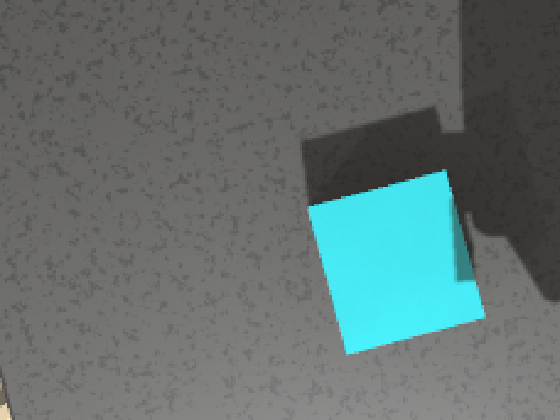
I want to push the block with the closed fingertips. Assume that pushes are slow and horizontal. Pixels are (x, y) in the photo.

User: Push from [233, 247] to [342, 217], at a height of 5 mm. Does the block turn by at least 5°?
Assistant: Yes.
